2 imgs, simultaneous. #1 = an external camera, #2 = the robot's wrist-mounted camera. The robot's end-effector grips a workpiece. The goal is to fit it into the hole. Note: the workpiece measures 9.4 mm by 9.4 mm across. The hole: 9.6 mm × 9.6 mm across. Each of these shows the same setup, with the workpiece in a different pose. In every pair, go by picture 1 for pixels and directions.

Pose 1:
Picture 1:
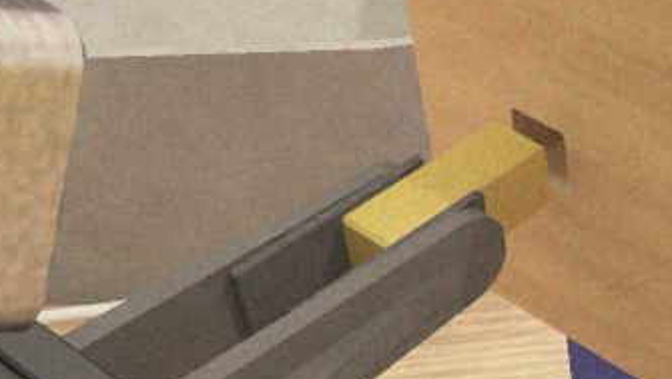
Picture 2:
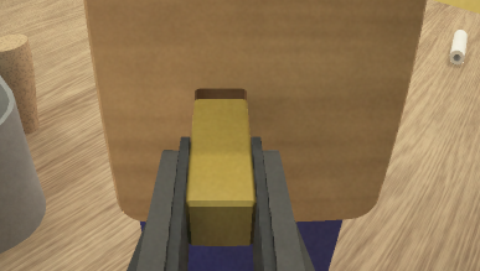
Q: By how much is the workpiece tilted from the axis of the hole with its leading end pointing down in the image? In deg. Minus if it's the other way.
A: 0
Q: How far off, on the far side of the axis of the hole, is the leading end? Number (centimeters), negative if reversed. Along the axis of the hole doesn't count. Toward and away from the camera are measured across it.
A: 0.0
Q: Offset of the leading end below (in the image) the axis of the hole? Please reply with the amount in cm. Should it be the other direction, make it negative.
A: 0.0
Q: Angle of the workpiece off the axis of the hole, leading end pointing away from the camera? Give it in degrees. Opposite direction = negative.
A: 0
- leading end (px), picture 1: (524, 161)
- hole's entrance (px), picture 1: (540, 151)
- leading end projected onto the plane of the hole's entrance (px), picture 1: (540, 151)
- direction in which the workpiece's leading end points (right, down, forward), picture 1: [0.65, -0.55, 0.52]
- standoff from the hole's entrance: 0.3 cm

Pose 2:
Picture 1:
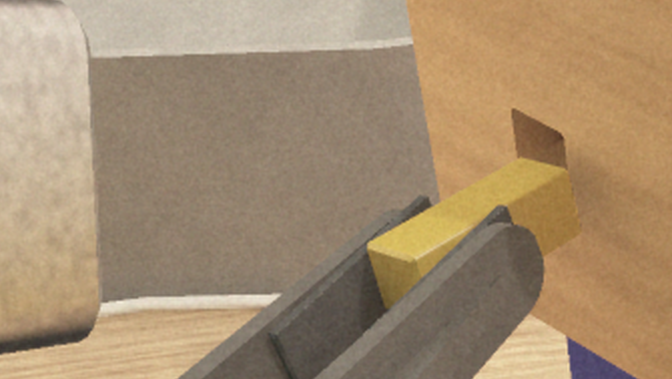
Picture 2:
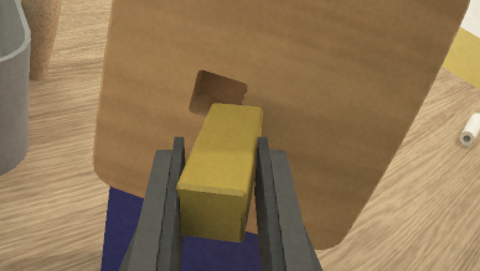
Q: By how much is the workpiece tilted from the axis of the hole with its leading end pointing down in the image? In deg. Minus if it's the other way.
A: 3
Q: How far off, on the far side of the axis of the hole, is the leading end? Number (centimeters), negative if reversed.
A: -0.2
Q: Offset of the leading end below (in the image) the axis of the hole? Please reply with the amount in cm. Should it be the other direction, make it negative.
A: 0.5
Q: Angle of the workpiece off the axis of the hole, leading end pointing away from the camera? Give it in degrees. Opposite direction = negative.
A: 3
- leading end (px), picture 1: (552, 194)
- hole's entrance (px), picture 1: (540, 151)
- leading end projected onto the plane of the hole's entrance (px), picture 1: (569, 182)
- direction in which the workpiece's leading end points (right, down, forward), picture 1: [0.66, -0.50, 0.56]
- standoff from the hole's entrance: 0.3 cm

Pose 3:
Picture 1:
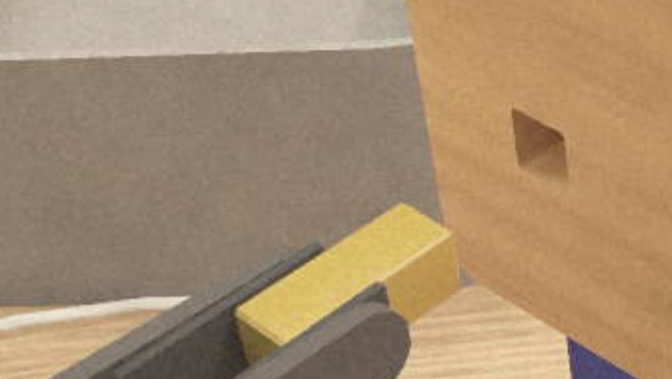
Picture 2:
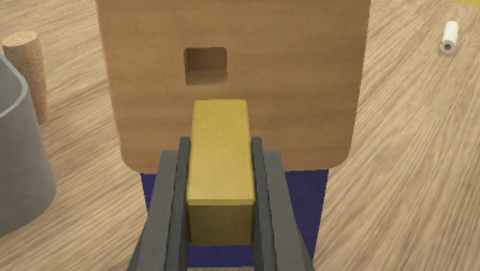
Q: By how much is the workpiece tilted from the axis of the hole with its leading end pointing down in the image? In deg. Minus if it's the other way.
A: 0
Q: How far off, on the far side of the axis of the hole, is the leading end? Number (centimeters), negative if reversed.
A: -0.2
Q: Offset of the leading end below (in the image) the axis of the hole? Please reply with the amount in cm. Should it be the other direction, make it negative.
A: 0.2
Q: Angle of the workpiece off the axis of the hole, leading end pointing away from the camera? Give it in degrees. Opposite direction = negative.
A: 0
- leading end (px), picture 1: (433, 244)
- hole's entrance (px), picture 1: (540, 151)
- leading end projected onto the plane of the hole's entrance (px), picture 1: (559, 161)
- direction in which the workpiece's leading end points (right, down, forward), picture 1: [0.65, -0.55, 0.52]
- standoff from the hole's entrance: 2.2 cm
